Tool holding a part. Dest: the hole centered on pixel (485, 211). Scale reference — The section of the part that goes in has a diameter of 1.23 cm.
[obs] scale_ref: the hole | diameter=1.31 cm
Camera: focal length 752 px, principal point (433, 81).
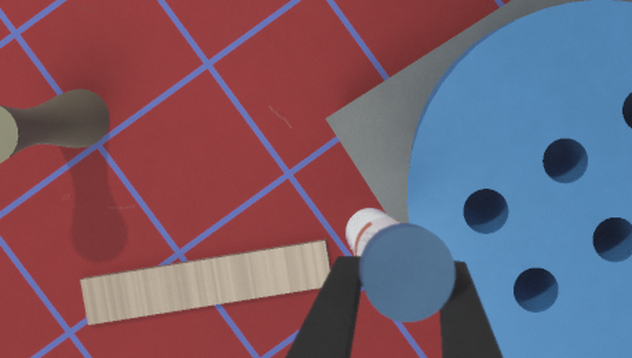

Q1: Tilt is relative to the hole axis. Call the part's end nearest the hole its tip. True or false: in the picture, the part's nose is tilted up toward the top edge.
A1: False

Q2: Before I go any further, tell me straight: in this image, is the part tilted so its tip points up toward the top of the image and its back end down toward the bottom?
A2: No

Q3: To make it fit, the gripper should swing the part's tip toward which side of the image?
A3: Right

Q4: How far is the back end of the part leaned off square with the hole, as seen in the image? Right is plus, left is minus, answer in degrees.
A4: 9°

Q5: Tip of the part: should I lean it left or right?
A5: Right.

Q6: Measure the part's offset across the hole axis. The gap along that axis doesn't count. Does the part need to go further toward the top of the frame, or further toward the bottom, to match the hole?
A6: Further toward the top

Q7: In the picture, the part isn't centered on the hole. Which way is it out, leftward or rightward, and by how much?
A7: Leftward, 31.9 mm

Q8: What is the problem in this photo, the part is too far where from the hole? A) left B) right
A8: A

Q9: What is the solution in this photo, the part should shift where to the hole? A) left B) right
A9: B
